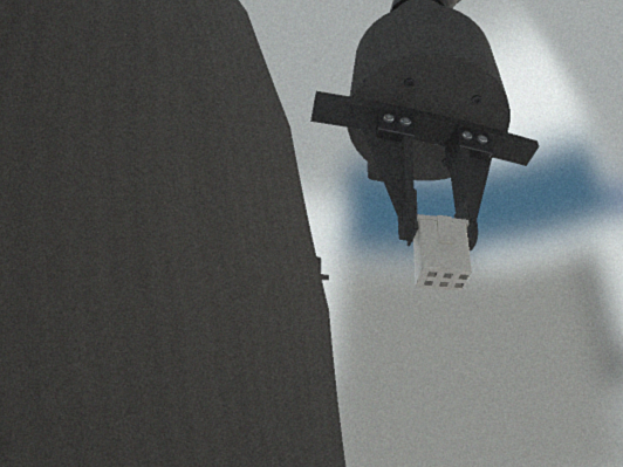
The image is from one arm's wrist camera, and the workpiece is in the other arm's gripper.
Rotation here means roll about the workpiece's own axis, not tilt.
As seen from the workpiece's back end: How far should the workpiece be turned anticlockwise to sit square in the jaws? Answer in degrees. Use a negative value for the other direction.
5.4
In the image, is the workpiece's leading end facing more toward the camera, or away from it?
Toward
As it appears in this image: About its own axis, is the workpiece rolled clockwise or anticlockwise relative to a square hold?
Anticlockwise
